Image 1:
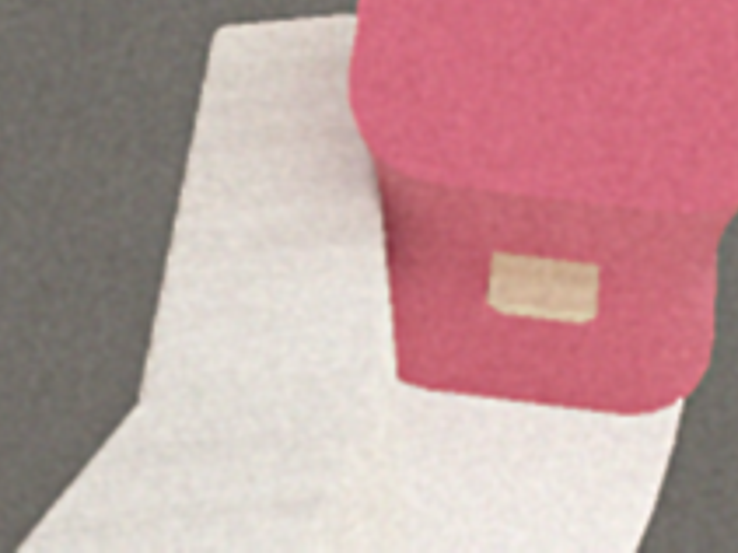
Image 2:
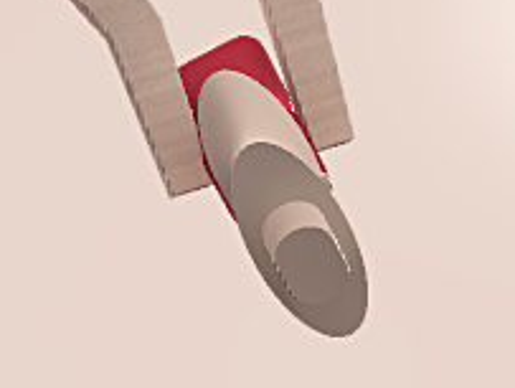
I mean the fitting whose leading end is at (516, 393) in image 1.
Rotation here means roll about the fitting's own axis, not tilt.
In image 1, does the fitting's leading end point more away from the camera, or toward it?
away

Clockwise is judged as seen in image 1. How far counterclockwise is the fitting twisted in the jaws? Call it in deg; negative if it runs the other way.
-13

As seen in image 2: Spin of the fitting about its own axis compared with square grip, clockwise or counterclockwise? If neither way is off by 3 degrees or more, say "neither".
counterclockwise
